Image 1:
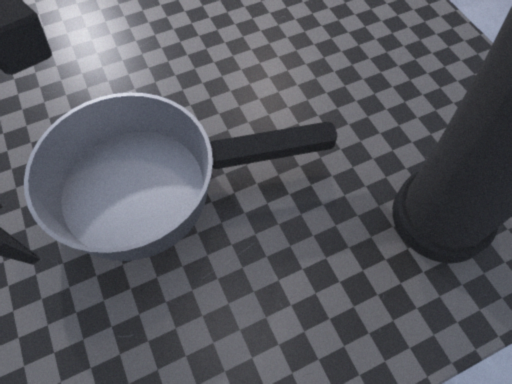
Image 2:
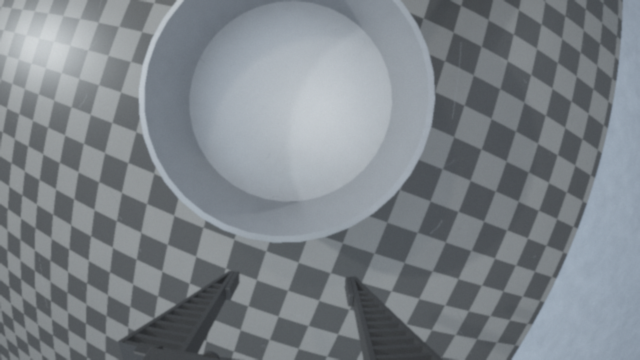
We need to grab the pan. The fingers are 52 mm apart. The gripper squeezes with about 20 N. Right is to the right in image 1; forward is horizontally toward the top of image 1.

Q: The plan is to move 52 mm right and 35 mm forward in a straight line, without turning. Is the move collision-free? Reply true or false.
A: true
